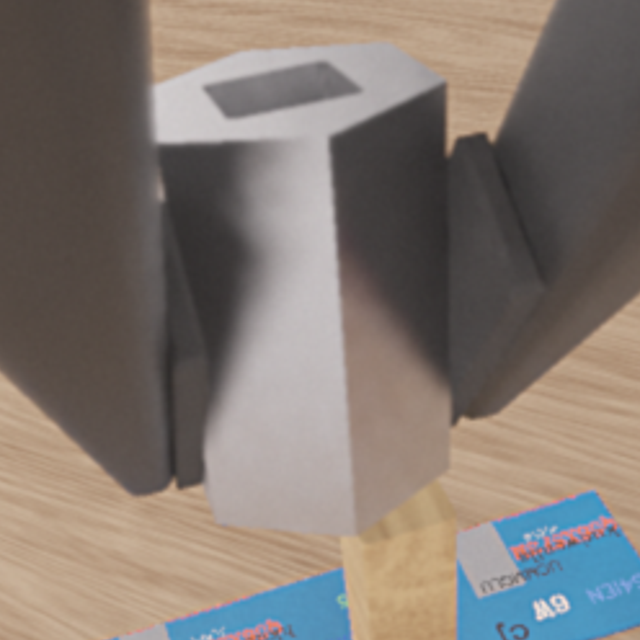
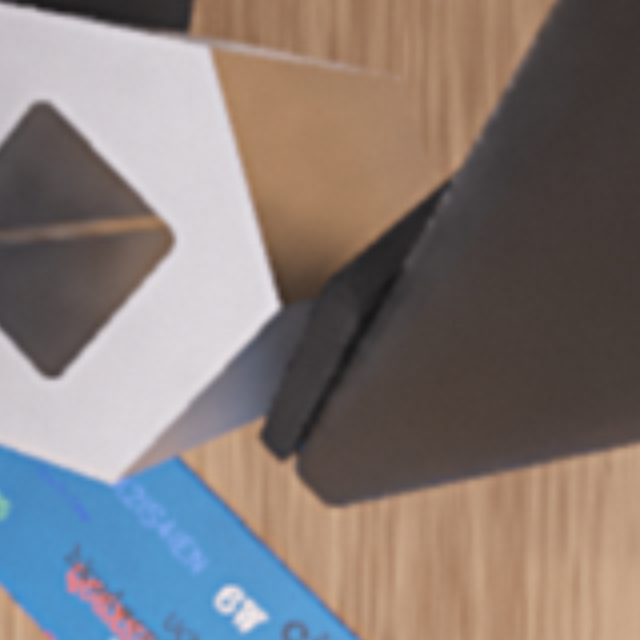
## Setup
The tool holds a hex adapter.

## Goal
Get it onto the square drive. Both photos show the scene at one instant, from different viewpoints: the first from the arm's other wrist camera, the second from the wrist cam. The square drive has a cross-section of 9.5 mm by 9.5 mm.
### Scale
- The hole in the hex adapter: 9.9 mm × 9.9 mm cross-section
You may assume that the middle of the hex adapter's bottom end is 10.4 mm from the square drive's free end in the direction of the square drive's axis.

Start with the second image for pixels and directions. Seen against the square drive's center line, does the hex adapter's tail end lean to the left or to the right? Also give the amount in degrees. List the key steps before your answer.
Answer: Leading end at (280, 215)
30 mm back along its center line: (74, 238)
If it were straight, that would be at (203, 173)
The difference has a component of 132.4 px to the left
At about 20.4 px/mm, that's 132.4 / 20.4 = 6.5 mm
Its tail end leans asin(6.5 / 30) = 13° that way, so its leading end points to the right
Final answer: Left, 13°

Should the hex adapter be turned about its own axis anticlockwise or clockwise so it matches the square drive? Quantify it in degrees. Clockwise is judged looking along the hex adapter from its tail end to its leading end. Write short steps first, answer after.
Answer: Across its leading end, its midline runs from (176, 110) to (390, 326)
Matched to the square drive, that would run from (175, 111) to (391, 326)
So it's rolled about 0°
Final answer: 0°

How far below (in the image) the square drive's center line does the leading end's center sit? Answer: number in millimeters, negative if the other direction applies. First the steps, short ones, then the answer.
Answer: Leading end at (280, 215), square drive at (206, 173)
Gap along the axis ≈ 10.4 mm
Pushed straight on, it lands at (298, 225)
Its miss has a component of 54.6 px toward the bottom of the picture
Scale that way ≈ 13.74 px/mm
Offset = 54.6 / 13.74 = 4.0 mm
Final answer: 4.0

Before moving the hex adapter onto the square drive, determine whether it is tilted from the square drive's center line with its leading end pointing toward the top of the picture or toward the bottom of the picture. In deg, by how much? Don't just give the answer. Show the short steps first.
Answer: Leading end at (280, 215)
30 mm back along its center line: (74, 238)
If it were straight, that would be at (203, 173)
The difference has a component of 61.0 px toward the bottom of the picture
At about 20.88 px/mm, that's 61.0 / 20.88 = 2.9 mm
Its tail end leans asin(2.9 / 30) = 6° that way, so its leading end points toward the top of the picture
Final answer: Up, 6°

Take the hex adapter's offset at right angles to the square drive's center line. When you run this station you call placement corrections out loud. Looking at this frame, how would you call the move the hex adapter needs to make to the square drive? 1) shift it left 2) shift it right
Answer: 1

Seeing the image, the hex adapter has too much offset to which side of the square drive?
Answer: The right

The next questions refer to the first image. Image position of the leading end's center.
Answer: (314, 461)

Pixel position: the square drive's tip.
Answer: (392, 495)

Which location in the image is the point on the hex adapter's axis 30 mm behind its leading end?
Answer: (282, 128)

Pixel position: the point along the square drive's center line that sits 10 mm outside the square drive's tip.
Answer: (388, 425)

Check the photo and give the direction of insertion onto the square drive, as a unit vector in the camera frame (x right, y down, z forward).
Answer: [0.19, 0.65, 0.74]

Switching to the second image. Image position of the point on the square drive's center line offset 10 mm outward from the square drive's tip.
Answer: (181, 159)

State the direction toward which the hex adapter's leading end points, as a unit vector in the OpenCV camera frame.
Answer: [0.48, -0.13, 0.87]

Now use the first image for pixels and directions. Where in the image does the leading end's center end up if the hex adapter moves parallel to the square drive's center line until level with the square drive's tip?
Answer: (324, 532)
